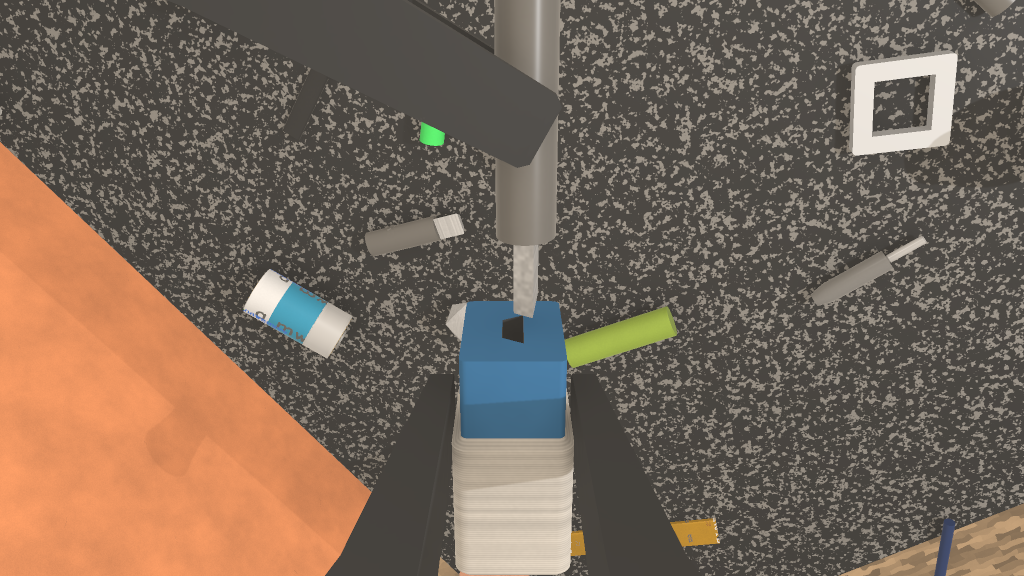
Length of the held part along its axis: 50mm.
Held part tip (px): (525, 306)
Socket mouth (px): (512, 328)
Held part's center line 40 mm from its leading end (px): (527, 61)
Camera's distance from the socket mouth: 13.1 cm
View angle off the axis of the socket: 66 degrees
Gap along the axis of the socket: 2.9 mm
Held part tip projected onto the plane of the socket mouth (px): (525, 322)
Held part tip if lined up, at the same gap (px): (512, 312)
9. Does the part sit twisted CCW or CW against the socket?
It sits twisted 6° CW.
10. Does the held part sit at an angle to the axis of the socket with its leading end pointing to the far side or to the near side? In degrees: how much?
Near side, 1 degree
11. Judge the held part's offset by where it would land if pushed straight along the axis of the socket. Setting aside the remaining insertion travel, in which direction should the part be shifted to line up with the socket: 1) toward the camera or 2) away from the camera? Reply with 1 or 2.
1
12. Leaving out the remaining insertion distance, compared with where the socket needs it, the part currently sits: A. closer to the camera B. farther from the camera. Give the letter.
B
